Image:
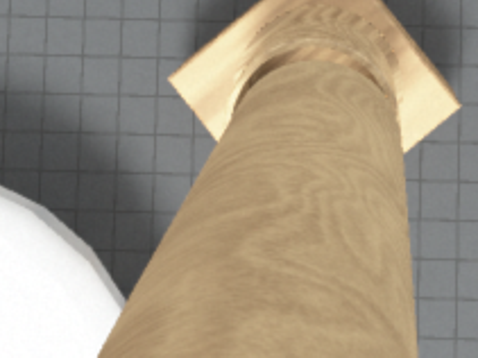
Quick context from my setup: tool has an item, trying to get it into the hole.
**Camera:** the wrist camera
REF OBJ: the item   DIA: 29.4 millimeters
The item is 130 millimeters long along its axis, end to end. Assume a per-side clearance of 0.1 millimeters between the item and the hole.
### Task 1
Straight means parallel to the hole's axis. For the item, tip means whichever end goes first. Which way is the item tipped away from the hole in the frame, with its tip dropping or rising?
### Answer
rising
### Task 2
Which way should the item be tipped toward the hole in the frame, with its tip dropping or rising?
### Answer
dropping
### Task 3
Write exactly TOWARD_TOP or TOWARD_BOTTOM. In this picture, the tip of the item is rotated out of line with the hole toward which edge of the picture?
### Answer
TOWARD_TOP
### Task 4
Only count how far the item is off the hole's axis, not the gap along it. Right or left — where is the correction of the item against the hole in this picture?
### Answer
Left
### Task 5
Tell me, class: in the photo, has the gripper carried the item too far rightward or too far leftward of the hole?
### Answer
It has carried it too far rightward.
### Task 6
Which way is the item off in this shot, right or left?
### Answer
It's off to the right.
